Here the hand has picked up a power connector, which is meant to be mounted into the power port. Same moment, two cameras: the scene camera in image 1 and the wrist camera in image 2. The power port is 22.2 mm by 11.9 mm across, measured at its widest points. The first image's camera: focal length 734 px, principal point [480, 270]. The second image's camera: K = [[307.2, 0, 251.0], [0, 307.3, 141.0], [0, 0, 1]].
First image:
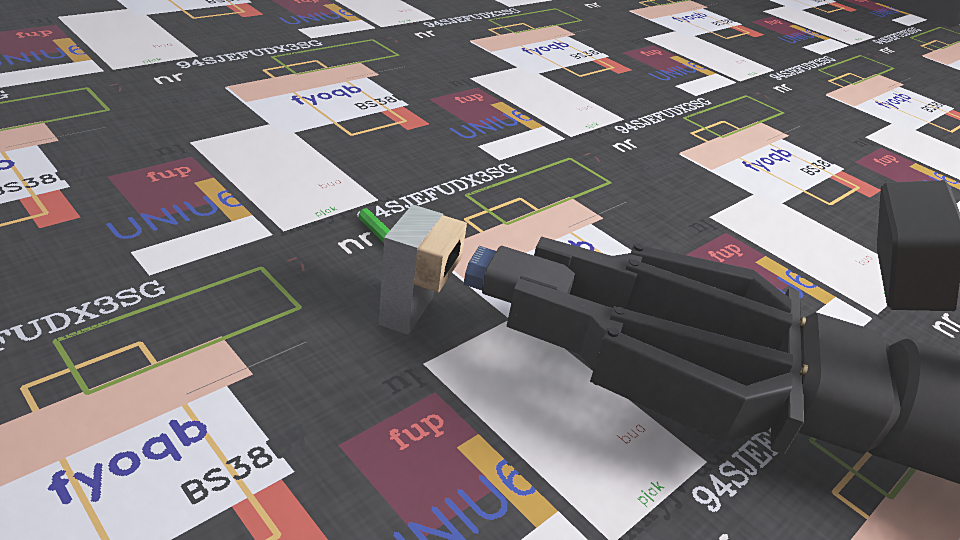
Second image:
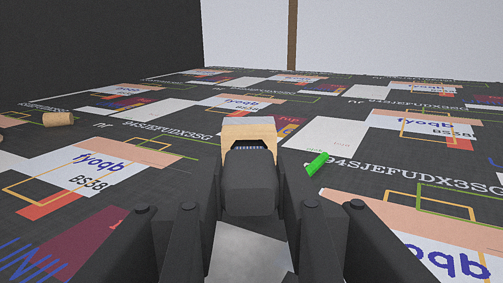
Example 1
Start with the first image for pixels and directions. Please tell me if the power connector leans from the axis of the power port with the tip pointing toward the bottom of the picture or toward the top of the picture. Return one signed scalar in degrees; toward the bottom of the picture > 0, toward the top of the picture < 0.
0

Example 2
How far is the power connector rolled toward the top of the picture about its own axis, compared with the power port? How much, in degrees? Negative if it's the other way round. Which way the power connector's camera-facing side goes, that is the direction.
0
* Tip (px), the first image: [472, 263]
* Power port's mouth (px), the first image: [452, 257]
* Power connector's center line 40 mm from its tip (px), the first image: [550, 288]
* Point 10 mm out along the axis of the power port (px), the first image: [472, 263]
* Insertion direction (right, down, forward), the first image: [-0.94, -0.30, 0.19]
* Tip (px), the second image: [249, 155]
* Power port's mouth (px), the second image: [249, 149]
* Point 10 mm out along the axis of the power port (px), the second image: [249, 155]
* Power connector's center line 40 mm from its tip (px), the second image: [249, 191]
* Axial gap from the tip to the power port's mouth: 10.1 mm
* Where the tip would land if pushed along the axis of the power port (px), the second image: [249, 148]
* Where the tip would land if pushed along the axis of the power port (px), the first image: [452, 256]

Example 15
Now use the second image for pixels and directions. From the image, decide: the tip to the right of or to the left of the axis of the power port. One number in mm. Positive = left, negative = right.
0.0
